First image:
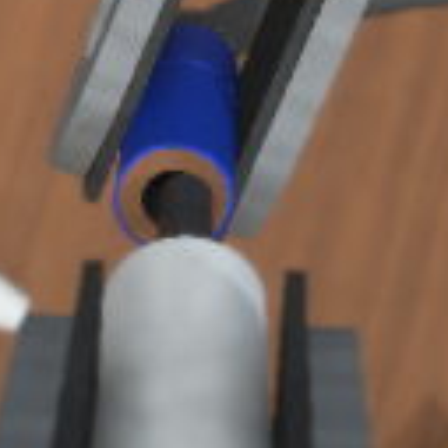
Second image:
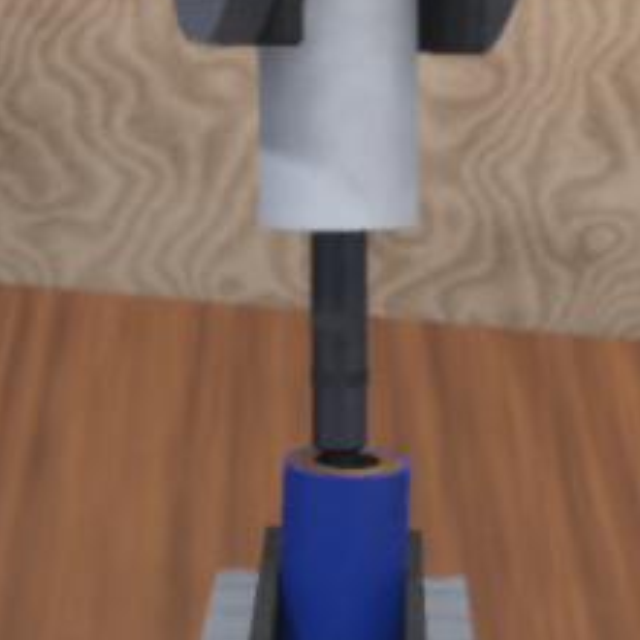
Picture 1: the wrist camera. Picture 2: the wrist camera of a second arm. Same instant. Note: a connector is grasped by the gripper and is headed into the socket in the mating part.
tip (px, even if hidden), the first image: (186, 193)
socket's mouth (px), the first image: (173, 199)
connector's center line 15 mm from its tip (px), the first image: (183, 317)
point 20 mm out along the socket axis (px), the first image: (159, 344)
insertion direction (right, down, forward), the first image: [-0.09, -0.29, 0.95]
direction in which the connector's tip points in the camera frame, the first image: [-0.11, -0.36, 0.92]
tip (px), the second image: (340, 451)
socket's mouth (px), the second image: (347, 460)
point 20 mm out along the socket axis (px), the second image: (364, 139)
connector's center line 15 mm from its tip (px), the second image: (338, 208)
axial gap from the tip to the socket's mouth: 0.8 mm
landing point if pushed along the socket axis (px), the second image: (339, 464)
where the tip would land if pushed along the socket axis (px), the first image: (186, 188)

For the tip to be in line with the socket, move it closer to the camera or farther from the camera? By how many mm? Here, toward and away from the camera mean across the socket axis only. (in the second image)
1.0 mm farther

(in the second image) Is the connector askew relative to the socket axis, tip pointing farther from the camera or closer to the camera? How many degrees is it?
4 degrees closer

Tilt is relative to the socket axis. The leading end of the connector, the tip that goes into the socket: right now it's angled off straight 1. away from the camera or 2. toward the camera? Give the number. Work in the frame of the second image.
2

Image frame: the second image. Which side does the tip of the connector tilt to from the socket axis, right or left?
right

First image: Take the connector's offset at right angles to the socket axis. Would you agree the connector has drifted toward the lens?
Yes
